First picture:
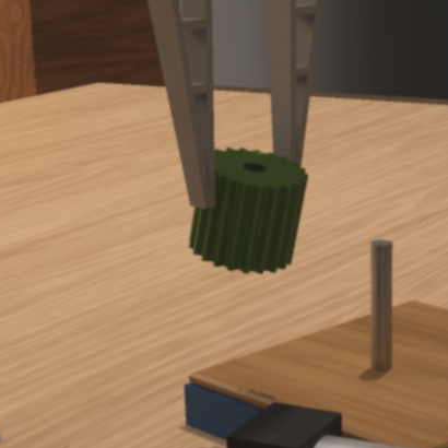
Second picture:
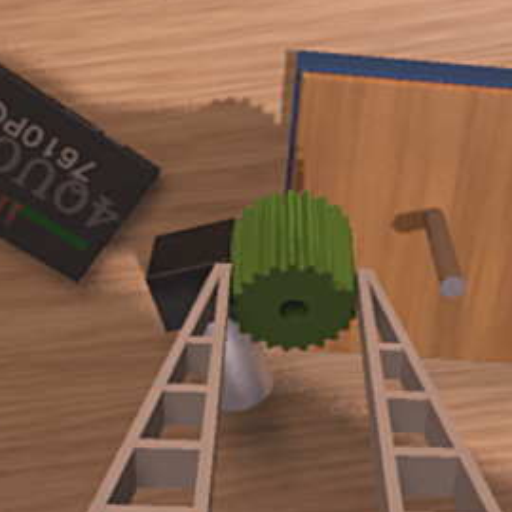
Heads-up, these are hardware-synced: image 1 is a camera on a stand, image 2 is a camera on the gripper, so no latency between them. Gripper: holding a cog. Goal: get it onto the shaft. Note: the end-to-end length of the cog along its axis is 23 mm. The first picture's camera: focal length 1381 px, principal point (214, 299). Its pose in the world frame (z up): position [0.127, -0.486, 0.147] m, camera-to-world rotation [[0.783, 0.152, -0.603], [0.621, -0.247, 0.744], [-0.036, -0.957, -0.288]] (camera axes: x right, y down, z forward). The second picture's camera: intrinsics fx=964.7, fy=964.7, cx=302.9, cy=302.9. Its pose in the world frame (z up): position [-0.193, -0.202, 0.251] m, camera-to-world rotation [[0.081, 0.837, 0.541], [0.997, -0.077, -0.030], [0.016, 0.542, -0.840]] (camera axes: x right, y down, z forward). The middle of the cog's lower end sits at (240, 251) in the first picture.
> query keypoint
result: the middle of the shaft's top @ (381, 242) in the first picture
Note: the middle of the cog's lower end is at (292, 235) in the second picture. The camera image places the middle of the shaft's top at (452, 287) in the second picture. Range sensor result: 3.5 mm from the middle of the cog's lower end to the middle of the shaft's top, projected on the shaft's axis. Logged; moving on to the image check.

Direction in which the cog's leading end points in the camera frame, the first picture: [-0.15, 0.89, 0.44]
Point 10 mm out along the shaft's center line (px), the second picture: (459, 309)
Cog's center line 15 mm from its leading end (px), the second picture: (293, 281)
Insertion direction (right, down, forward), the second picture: [-0.02, -0.54, 0.84]
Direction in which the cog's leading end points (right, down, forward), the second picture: [-0.02, -0.73, 0.68]
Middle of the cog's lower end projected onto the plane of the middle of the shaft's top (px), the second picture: (291, 227)
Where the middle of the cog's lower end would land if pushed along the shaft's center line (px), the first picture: (241, 263)

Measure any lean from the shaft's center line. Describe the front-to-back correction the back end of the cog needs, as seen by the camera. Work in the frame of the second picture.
Leaning toward the camera

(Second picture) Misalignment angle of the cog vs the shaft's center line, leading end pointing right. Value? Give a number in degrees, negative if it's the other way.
2

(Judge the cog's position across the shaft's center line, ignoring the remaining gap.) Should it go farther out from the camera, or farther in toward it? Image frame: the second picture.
Farther out from the camera, 23.1 mm.

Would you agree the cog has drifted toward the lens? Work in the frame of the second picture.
Yes

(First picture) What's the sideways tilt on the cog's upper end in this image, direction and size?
Right, 11°

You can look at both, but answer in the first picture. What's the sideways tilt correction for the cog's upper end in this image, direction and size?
Left, 11°
